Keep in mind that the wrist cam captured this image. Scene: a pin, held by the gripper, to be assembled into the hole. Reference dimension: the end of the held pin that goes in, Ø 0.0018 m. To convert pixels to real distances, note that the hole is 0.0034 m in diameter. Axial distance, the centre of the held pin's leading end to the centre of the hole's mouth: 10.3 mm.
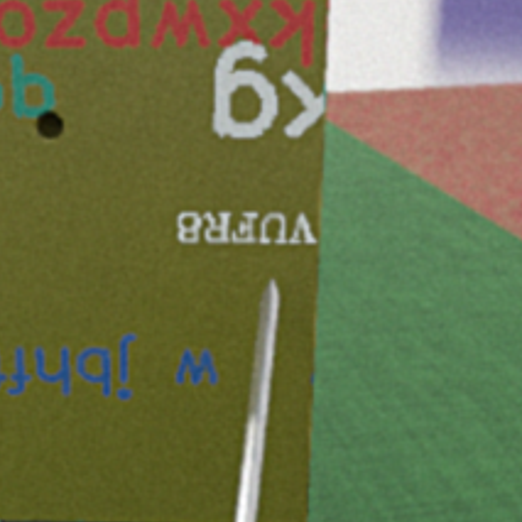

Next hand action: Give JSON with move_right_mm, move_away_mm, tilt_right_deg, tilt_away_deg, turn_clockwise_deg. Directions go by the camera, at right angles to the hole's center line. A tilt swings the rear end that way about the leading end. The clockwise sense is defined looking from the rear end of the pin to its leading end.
{"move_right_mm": -28.4, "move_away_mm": -10.6, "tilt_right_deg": 2, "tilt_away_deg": -23, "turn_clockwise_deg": 0}
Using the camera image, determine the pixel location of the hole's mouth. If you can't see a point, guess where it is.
(49,126)
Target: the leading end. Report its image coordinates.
(272,280)
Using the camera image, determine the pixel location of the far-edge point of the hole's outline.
(47,139)
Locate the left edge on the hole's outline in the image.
(35,123)
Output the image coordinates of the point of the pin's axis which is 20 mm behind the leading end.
(257,415)
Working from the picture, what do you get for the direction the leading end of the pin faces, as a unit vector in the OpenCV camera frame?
[0.16, -0.66, 0.74]
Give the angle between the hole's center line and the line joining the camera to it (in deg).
15 degrees
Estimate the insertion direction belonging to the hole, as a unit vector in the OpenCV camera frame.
[0.07, -0.33, 0.94]
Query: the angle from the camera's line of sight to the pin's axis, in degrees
42 degrees
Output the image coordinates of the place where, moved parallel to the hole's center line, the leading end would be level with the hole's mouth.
(268,251)
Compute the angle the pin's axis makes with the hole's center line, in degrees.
23 degrees
